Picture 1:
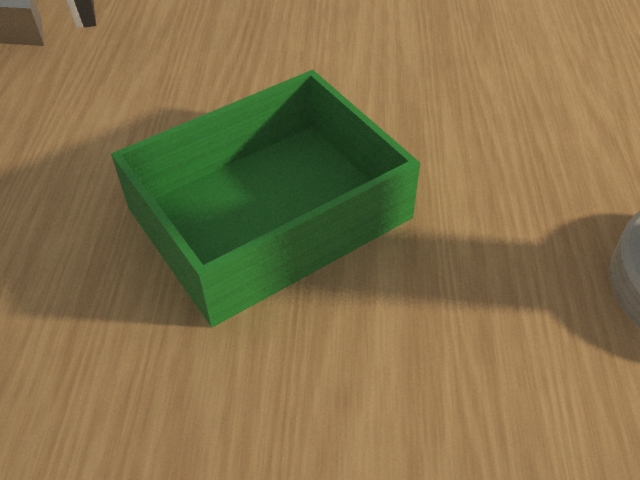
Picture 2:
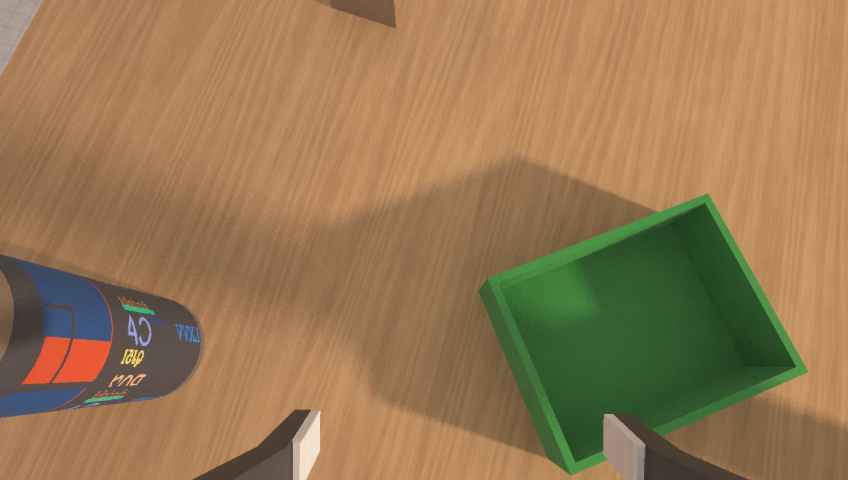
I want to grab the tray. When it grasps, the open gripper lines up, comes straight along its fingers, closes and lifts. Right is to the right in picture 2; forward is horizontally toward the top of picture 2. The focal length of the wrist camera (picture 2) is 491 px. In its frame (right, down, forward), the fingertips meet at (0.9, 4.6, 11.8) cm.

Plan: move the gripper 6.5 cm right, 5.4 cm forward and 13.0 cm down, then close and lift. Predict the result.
A finger hits the tray on the way in.

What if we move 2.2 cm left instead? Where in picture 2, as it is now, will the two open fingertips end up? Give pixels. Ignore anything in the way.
(227, 430) and (510, 433)

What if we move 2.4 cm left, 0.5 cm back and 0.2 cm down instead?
(219, 452) and (501, 456)

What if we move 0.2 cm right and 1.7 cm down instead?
(339, 422) and (587, 425)

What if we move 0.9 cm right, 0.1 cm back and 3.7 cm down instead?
(371, 417) and (587, 420)
